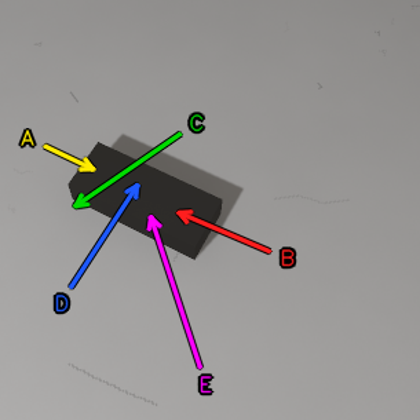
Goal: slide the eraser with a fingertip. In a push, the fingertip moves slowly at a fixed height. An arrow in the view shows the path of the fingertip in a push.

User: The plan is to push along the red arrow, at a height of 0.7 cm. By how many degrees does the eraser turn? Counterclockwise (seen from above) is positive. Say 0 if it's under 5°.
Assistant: 0
